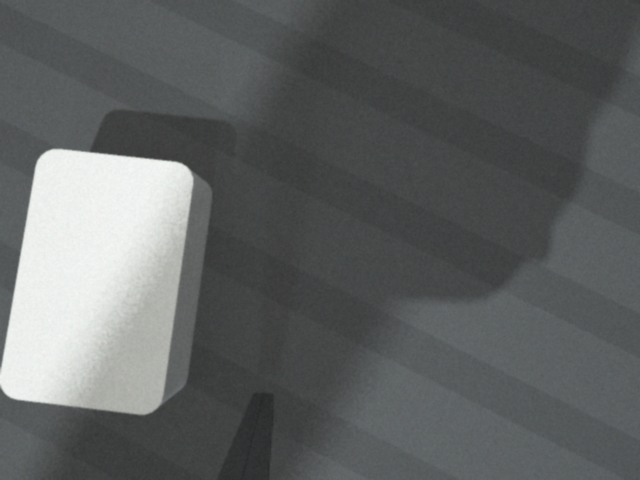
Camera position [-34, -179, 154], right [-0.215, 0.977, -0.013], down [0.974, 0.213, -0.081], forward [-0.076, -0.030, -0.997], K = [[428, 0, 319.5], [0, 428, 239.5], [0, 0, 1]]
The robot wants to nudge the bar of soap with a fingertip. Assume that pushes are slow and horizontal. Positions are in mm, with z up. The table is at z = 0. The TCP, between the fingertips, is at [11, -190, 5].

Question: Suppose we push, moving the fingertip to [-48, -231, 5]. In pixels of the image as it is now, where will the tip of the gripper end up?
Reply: [190, 204]

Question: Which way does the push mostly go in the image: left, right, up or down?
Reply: up

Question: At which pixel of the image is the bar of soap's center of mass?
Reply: [116, 278]

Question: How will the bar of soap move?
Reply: It slides, and turns counterclockwise by about 15° (seen from above).
